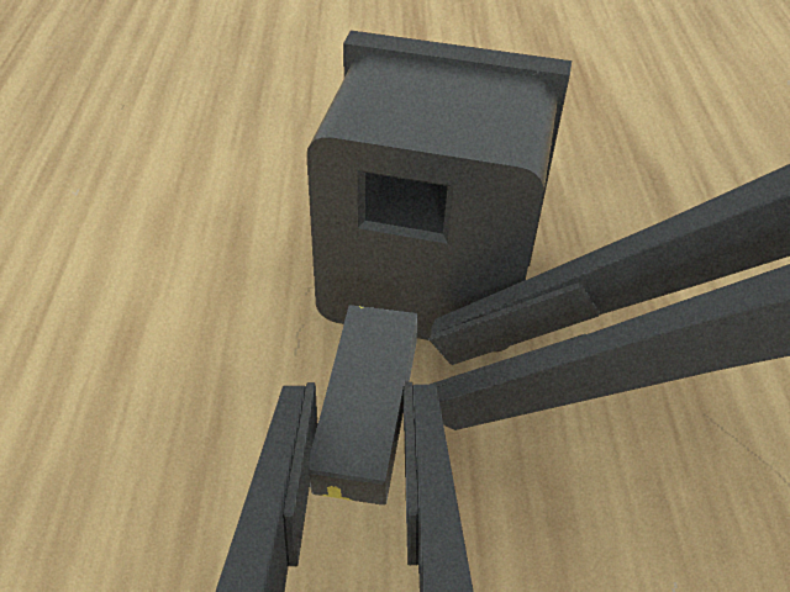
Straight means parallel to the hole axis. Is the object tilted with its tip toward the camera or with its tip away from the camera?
It's tilted 5° with its tip toward the camera.
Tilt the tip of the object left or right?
Right
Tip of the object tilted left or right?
Left
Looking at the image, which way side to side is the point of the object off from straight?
Left
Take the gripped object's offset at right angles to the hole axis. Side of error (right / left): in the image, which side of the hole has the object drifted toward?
Right
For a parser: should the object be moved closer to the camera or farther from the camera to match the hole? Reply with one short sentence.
It should be moved closer to the camera.
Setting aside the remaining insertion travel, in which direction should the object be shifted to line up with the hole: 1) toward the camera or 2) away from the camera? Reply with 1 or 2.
1
